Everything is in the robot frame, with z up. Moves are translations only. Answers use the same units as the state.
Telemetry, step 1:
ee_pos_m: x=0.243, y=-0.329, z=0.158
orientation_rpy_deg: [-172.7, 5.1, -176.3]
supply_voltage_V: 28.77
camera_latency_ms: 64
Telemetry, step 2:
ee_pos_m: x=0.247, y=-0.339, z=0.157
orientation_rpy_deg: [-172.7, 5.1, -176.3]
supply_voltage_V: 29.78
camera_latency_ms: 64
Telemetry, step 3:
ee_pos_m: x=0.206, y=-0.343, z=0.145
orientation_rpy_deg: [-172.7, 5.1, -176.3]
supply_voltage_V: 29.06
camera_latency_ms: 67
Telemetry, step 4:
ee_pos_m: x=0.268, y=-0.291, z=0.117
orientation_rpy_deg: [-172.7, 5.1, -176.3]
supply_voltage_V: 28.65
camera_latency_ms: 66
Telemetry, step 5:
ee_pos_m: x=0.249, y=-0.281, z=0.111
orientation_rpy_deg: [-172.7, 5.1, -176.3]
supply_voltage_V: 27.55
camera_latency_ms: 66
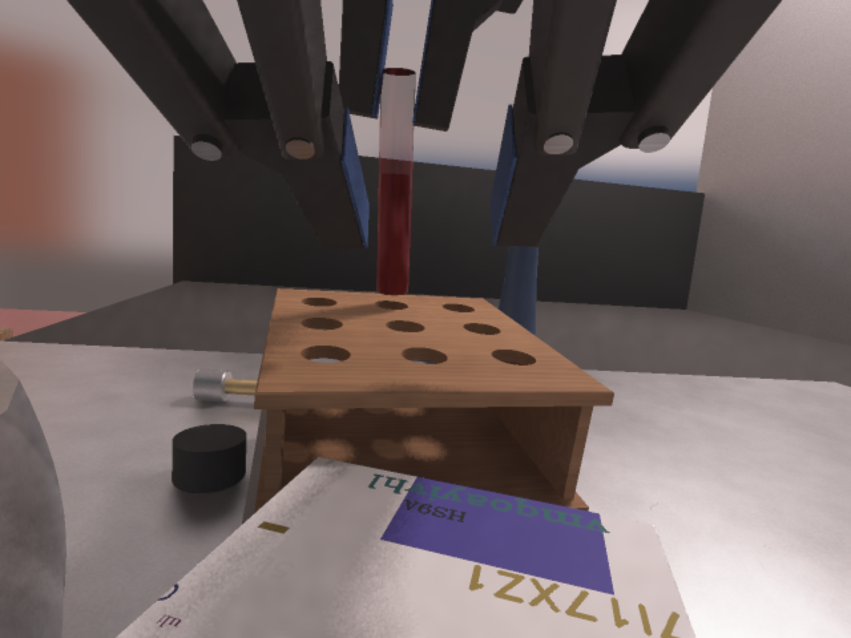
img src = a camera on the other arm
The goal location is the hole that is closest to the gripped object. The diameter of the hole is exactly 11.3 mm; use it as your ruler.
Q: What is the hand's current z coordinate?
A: 0.111
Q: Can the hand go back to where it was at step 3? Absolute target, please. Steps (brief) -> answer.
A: Now at x=0.249, y=-0.281, z=0.111
Move by x=-0.043, y=-0.062, z=0.034
x: 0.249 - 0.043 = 0.206
y: -0.281 - 0.062 = -0.343
z: 0.111 + 0.034 = 0.145
Answer: x=0.206, y=-0.343, z=0.145
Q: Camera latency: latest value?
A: 66 ms
